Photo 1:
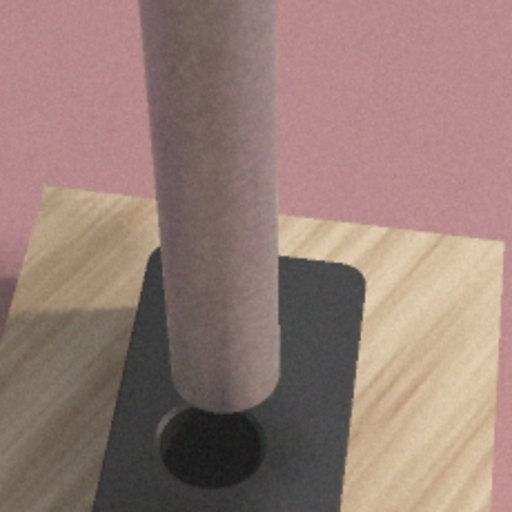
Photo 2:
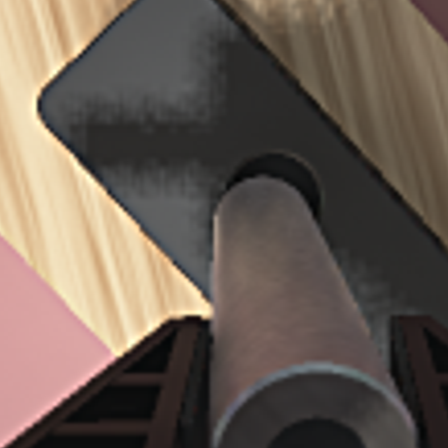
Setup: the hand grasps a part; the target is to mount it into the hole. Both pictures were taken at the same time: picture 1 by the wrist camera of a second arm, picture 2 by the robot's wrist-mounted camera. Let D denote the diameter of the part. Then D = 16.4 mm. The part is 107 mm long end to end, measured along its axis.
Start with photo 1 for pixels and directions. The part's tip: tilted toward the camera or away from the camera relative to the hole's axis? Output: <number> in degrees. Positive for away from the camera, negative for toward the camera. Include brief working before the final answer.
Tip at x=225, y=372
50 mm back along its center line: x=212, y=104
If it were straight, that would be at x=239, y=127
The difference has a component of 24.1 px away from the camera
At about 5.57 px/mm, that's 24.1 / 5.57 = 4.3 mm
Its rear end leans asin(4.3 / 50) = 5° that way, so its tip points toward the camera
=> -5
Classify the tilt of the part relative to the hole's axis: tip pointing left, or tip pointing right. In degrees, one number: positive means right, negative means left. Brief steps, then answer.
Tip at x=225, y=372
50 mm back along its center line: x=212, y=104
If it were straight, that would be at x=239, y=127
The difference has a component of 28.7 px left
At about 7.95 px/mm, that's 28.7 / 7.95 = 3.6 mm
Its rear end leans asin(3.6 / 50) = 4° that way, so its tip points right
=> 4
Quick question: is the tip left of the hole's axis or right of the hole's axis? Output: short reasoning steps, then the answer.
Tip at x=225, y=372, hole at x=210, y=442
Gap along the axis ≈ 18.1 mm
Pushed straight in, it lands at x=221, y=440
Its miss has a component of 11.2 px right
Scale that way ≈ 6.15 px/mm
Offset = 11.2 / 6.15 = 1.8 mm
=> right
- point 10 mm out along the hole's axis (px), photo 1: x=211, y=406
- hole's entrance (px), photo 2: x=274, y=199
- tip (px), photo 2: x=262, y=225
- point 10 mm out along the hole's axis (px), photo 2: x=270, y=208
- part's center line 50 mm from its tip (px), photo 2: x=277, y=294
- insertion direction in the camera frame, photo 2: [0.04, -0.16, 0.99]
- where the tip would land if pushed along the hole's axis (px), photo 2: x=269, y=209
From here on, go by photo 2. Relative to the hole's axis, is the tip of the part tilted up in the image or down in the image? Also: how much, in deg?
0 degrees
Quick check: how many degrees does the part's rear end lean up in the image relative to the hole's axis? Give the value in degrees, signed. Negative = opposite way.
0
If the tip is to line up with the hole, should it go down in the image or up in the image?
up
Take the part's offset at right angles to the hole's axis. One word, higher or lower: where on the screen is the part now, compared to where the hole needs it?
lower
